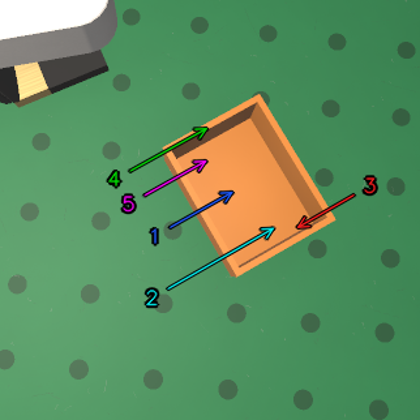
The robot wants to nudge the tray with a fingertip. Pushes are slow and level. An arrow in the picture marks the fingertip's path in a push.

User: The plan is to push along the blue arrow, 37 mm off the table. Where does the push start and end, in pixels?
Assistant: From [170, 227] to [231, 192]

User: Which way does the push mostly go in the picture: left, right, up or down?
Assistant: right

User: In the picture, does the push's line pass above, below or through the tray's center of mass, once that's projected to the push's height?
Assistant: Through it

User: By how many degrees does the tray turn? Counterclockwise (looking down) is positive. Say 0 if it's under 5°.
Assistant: 0
